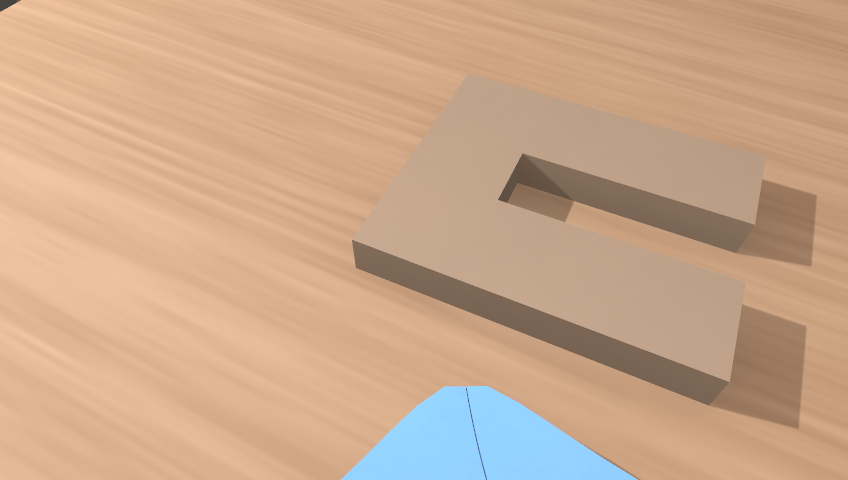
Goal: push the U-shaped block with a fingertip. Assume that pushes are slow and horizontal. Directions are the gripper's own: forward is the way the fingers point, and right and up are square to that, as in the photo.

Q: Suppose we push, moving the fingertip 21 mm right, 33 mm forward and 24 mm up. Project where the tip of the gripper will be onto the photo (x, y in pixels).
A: (536, 251)

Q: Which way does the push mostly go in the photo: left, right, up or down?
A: up

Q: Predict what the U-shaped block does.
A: It slides along with almost no turn.

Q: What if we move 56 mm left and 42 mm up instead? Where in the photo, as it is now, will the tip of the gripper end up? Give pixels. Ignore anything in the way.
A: (175, 215)

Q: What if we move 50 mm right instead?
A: (697, 400)

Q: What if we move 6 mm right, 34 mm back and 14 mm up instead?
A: (521, 439)
